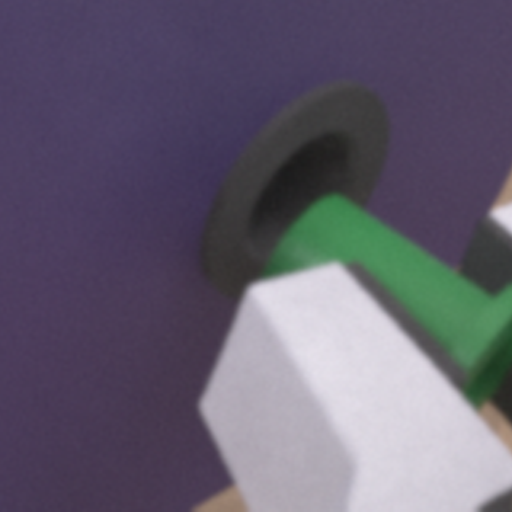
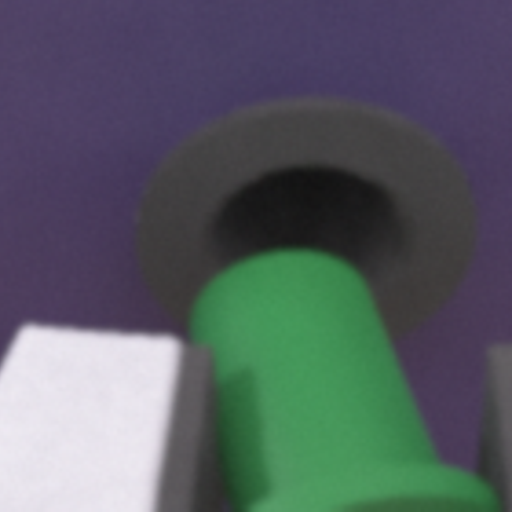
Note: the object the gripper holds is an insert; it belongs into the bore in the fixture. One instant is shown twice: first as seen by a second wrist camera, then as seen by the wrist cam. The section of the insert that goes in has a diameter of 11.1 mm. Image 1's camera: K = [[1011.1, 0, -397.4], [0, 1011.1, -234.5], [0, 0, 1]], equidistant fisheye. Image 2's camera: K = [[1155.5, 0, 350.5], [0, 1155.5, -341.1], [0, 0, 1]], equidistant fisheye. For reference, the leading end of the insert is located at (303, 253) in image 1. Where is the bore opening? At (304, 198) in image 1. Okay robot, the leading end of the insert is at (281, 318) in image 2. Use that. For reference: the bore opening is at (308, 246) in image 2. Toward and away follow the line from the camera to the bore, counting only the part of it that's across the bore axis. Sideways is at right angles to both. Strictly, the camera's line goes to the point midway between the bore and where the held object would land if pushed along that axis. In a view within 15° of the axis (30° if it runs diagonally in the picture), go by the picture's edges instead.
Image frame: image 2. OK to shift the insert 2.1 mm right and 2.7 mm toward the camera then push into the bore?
No. Swing the insert's tail end 8° left, pivoting on its tip. Then make that move, and slide it straight in.
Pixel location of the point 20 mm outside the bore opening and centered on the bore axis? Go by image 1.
(458, 330)
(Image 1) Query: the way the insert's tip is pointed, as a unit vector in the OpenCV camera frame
[-0.24, -0.19, 0.95]
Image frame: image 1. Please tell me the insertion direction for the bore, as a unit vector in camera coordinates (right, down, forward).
[-0.10, -0.19, 0.98]
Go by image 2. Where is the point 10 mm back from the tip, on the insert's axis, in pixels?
(317, 436)
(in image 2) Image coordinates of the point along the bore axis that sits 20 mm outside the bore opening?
(339, 495)
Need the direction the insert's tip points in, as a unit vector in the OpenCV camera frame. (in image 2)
[-0.24, -0.19, 0.95]
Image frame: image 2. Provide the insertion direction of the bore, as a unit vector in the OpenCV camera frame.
[-0.10, -0.19, 0.98]
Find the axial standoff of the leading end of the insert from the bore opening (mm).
3.6
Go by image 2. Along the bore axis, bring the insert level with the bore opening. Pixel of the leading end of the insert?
(278, 281)
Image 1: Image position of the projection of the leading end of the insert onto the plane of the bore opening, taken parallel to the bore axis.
(279, 231)
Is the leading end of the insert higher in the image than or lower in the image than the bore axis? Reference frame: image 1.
lower
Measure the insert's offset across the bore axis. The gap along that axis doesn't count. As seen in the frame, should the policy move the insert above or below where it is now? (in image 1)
Above
